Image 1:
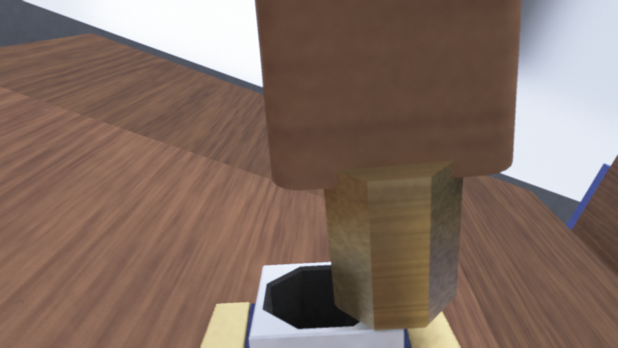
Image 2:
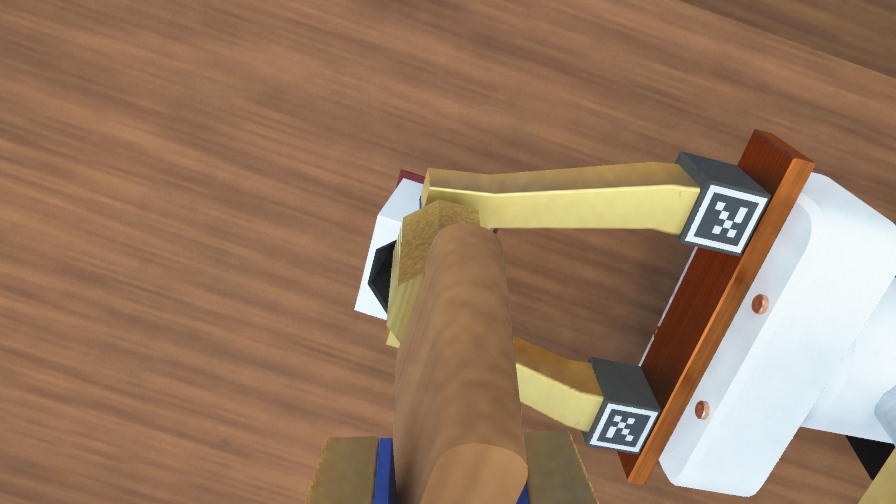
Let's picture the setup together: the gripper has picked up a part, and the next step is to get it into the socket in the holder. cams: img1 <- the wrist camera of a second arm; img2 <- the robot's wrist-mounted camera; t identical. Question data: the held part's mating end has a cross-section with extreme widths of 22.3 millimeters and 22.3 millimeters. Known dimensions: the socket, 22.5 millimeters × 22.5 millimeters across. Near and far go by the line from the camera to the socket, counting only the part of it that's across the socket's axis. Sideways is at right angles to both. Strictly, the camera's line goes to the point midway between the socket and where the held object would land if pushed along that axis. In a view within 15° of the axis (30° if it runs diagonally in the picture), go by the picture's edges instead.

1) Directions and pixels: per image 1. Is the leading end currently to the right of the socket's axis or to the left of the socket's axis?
Right

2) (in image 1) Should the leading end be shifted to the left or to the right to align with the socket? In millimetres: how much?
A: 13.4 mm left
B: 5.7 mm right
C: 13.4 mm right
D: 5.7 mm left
A

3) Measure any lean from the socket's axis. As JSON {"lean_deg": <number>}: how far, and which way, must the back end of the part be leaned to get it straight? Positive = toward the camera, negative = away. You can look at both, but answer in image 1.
{"lean_deg": -11}

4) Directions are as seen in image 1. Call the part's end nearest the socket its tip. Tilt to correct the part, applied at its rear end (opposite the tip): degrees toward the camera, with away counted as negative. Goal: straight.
-11°

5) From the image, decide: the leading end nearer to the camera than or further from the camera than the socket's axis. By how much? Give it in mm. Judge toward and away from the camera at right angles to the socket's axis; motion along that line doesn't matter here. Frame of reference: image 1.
2.6 mm nearer

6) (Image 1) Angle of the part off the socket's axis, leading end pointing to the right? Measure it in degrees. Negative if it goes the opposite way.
1

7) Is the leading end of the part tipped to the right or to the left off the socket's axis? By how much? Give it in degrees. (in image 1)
1° right
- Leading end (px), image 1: [391, 288]
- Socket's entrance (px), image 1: [323, 292]
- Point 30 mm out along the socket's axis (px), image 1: [315, 148]
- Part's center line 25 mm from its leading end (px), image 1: [389, 174]
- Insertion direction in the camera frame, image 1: [0.06, 0.96, 0.29]
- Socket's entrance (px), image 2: [418, 281]
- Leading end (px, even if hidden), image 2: [444, 243]
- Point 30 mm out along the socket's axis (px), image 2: [389, 346]
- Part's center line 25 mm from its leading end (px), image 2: [446, 303]
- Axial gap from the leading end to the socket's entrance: 2.4 mm
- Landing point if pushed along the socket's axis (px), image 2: [446, 239]
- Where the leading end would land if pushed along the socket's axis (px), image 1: [391, 299]

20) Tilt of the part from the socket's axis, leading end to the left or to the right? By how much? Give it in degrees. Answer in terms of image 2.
12° left

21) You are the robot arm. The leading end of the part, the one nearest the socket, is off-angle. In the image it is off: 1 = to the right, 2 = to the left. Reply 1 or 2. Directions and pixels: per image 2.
2
